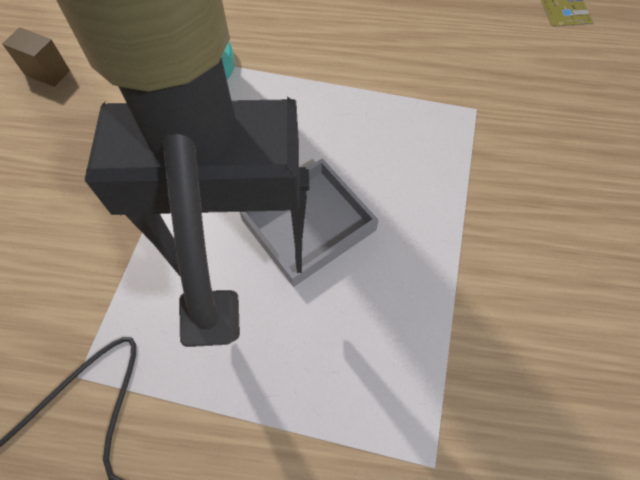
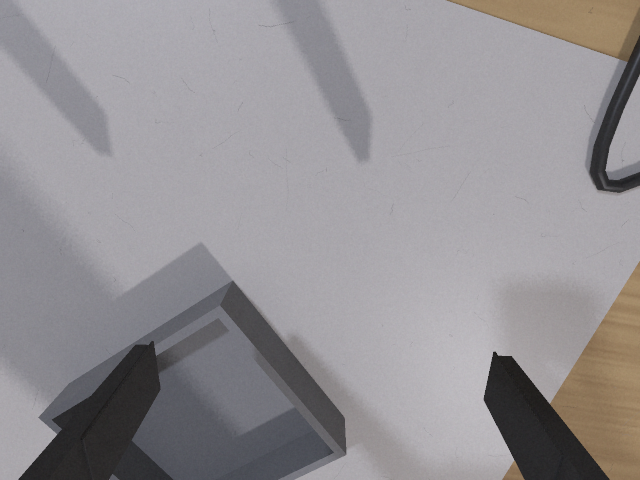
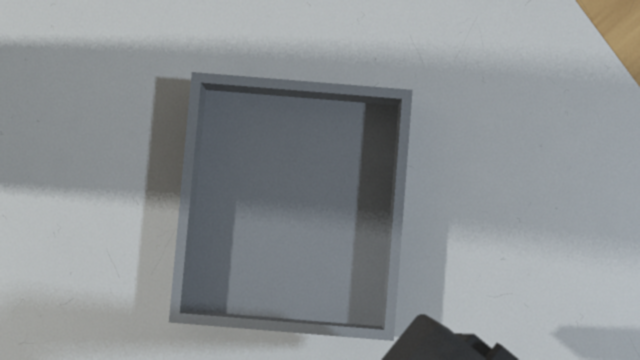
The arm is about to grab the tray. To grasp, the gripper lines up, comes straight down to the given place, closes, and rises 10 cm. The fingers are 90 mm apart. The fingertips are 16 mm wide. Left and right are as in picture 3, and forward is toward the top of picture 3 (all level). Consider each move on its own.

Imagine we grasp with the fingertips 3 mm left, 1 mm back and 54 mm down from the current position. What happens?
A finger hits the tray on the way in.

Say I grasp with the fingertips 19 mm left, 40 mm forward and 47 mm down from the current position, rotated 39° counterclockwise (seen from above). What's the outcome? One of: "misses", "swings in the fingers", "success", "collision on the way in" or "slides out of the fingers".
success

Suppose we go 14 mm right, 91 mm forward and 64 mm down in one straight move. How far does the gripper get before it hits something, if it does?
About 82 mm

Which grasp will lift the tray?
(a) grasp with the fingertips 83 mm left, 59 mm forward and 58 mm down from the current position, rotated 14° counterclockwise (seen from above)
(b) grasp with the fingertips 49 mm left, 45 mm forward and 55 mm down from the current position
(b)

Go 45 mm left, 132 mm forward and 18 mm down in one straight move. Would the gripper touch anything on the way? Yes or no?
No

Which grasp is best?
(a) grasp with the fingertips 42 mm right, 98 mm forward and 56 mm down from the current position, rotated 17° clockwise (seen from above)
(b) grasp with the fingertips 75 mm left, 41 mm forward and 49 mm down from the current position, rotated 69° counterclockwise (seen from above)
(a)

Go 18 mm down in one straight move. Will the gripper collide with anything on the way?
No.

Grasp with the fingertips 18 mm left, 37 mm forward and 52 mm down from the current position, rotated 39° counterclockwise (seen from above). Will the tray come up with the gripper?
Yes

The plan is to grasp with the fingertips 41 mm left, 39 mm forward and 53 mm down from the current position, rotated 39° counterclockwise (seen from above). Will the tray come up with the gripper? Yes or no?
Yes

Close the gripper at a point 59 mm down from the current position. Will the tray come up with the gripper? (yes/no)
no
